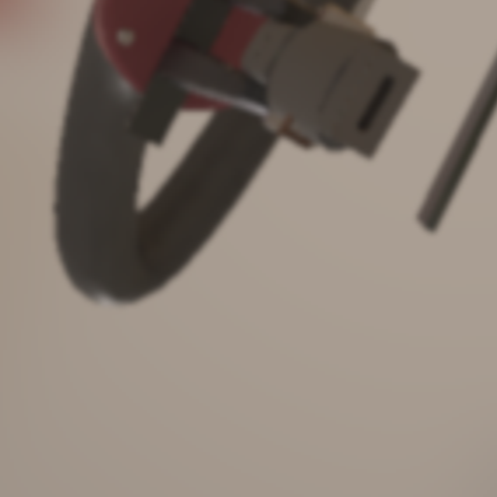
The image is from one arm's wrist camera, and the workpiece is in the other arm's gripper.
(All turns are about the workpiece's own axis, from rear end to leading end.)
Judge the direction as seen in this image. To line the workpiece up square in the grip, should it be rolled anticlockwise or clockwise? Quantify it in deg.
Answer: 4 degrees anticlockwise
